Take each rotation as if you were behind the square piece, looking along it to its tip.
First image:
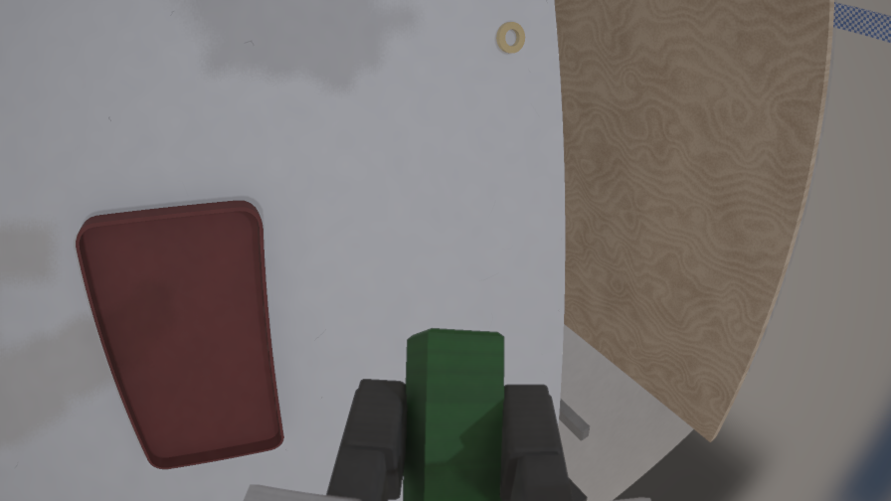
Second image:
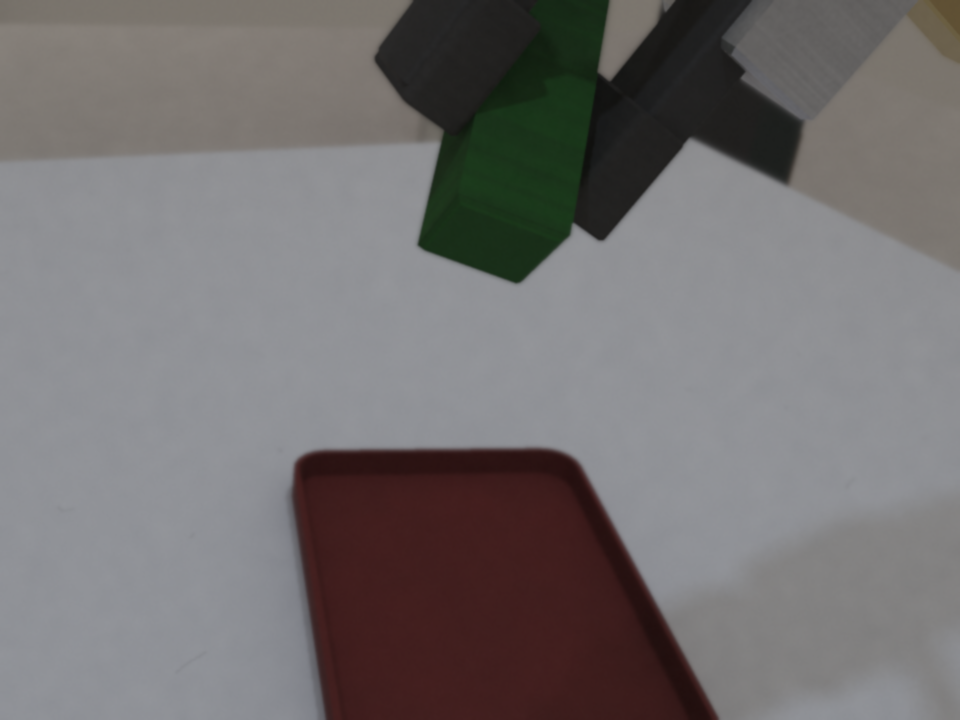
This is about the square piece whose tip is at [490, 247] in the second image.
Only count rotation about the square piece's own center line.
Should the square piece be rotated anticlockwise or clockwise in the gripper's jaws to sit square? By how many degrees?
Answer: 20 degrees anticlockwise
